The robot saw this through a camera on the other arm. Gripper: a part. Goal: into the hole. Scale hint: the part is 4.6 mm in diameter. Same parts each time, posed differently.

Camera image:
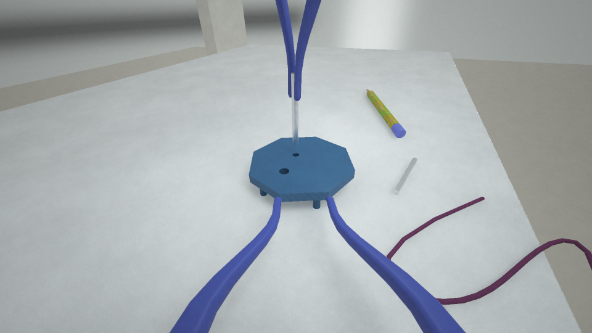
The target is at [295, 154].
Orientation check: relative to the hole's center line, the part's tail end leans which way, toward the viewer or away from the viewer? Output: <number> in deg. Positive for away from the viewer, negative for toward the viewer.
0
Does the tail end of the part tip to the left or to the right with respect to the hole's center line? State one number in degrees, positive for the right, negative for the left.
0
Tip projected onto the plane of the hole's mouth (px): [295, 154]

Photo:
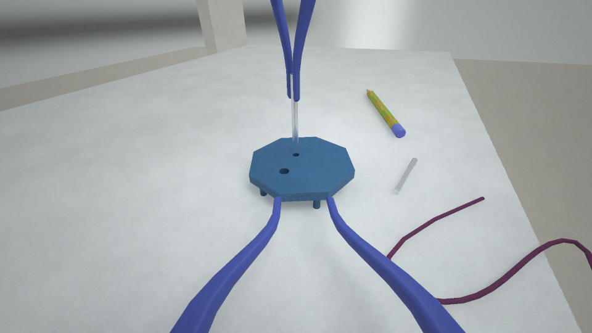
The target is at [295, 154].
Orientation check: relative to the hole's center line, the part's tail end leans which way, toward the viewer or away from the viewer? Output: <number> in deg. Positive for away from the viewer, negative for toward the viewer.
0
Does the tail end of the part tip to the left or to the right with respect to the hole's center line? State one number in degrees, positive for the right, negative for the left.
0
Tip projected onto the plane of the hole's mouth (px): [295, 154]

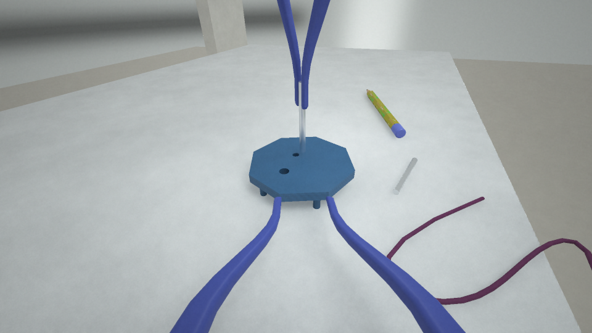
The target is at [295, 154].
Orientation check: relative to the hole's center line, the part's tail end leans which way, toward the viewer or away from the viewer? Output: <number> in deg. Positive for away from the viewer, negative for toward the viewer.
0
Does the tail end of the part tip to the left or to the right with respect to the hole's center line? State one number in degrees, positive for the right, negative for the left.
0
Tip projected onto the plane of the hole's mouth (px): [302, 156]

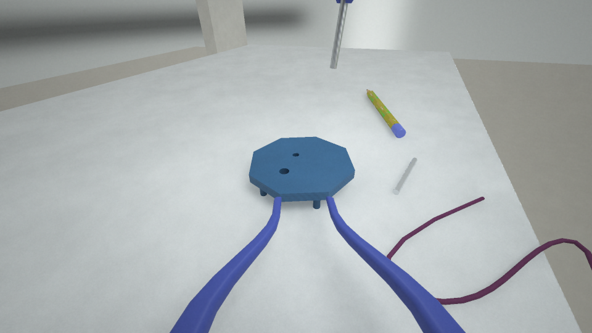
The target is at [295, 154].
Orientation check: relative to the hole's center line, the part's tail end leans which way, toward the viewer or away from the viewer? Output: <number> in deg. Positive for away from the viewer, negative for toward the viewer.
0
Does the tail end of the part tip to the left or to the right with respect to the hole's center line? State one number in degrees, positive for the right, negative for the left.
6
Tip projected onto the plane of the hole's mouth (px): [327, 150]

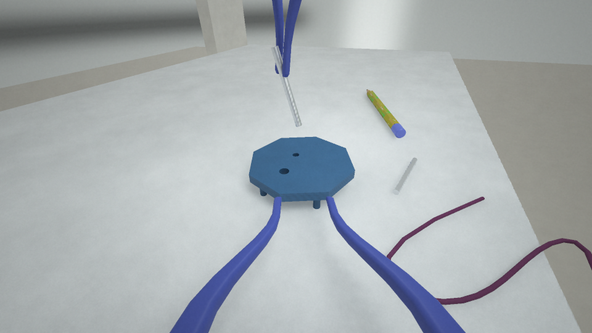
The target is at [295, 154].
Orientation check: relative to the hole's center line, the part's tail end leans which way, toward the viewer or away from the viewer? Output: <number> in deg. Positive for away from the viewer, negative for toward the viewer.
3
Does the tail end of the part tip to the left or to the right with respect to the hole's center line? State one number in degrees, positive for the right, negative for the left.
-15
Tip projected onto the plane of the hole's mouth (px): [299, 158]
